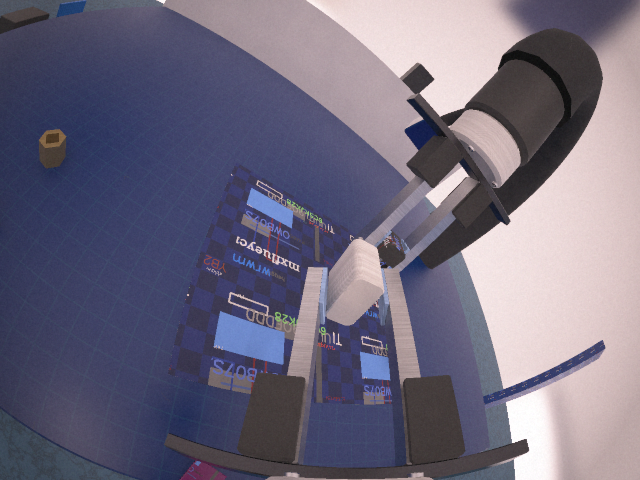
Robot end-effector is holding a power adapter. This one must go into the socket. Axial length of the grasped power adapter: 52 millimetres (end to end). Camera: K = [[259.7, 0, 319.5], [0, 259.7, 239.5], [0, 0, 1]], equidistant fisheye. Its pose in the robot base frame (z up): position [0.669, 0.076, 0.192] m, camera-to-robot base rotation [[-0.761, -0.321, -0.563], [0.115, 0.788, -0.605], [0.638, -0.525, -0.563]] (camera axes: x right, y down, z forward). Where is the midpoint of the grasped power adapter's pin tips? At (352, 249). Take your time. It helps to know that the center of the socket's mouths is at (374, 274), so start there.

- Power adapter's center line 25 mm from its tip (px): (352, 272)
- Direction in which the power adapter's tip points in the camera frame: [0.09, -0.53, 0.84]
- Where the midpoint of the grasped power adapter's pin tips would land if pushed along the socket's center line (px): (352, 246)
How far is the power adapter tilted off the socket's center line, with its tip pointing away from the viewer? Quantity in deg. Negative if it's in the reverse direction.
-0.5
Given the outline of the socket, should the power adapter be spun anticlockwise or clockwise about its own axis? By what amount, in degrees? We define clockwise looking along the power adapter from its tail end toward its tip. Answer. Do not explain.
Clockwise, 13.0°
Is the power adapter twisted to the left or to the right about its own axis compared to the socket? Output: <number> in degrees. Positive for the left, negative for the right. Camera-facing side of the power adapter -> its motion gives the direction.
13.0
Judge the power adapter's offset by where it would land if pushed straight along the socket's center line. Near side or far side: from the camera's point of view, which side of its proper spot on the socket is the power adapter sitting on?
Near side
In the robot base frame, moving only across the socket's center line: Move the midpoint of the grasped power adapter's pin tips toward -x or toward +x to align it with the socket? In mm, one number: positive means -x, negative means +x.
26.9
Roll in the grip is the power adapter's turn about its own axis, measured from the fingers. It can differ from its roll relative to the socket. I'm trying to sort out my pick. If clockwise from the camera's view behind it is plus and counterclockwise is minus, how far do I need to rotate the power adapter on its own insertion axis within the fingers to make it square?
-30.4°
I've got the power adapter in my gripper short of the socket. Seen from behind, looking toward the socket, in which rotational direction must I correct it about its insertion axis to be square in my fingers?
Counter-clockwise
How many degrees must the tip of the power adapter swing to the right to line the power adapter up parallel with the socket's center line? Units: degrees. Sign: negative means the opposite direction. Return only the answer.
0.1
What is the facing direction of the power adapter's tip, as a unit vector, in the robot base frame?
[-0.37, -0.92, -0.14]
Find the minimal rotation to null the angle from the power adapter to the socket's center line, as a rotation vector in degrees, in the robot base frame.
[0, 0, 0]
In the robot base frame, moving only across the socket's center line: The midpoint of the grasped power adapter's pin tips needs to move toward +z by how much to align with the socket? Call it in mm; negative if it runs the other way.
-5.5
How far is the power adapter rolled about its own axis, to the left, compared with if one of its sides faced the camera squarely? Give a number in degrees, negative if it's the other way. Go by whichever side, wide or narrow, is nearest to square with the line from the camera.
-33.9
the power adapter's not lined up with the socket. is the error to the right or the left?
to the left
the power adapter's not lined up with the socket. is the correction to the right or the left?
to the right
